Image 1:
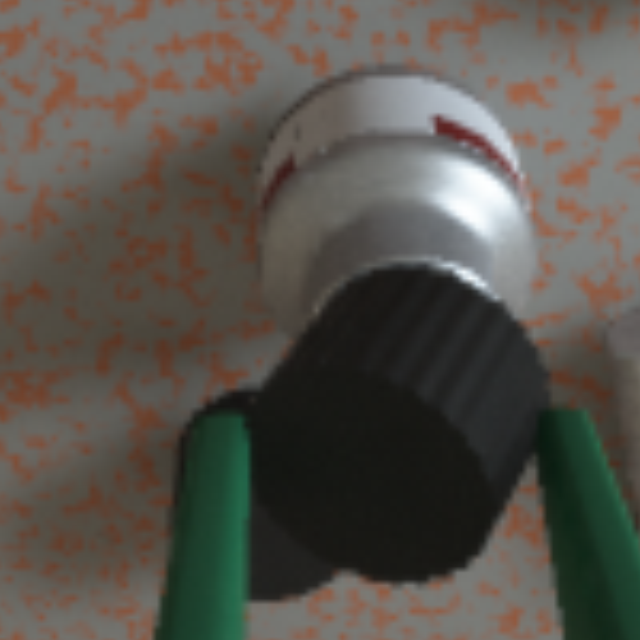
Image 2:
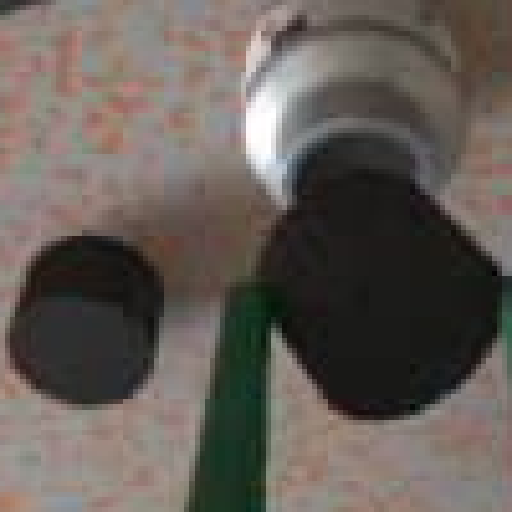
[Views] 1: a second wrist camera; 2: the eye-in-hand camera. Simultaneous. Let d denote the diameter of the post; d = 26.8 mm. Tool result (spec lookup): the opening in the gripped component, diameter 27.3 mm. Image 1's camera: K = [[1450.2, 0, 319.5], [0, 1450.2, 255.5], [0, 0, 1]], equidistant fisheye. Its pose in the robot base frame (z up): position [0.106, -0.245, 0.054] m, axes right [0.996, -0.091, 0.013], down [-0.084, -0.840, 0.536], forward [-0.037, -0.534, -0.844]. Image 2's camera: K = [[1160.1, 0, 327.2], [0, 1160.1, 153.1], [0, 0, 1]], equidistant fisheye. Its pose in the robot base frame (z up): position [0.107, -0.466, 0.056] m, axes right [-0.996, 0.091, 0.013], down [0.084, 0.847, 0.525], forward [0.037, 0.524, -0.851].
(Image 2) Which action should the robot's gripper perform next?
Swing the gripped component's rear end 25° to the left, pivoting on its leading end. Shift the gripped component 0.0024 m to the right and 0.0040 m nearer to the camera. Then guide it straight on.

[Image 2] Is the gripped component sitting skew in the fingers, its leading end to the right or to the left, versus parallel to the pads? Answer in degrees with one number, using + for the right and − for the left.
-25

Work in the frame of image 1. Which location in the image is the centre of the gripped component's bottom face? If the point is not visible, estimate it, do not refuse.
[430, 375]

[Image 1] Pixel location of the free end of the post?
[405, 342]

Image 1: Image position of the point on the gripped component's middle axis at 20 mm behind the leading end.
[369, 470]

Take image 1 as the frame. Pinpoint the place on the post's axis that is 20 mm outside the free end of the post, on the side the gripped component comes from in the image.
[415, 436]

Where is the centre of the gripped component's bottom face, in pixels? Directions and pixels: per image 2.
[348, 256]

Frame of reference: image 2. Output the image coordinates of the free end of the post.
[359, 189]

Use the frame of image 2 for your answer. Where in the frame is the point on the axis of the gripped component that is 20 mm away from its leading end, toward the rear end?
[408, 330]

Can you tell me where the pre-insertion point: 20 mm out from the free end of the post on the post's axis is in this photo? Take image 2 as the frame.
[363, 262]

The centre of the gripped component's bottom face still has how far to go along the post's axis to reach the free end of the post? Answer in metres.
0.0130 m

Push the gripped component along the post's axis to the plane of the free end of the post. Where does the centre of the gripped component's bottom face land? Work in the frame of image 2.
[345, 209]

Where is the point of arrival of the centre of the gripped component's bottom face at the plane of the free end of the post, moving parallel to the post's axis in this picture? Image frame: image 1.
[422, 316]

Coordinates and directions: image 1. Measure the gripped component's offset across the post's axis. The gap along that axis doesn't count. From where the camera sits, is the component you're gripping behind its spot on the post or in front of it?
In front

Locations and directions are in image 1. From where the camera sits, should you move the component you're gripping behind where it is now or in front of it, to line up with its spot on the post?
Behind
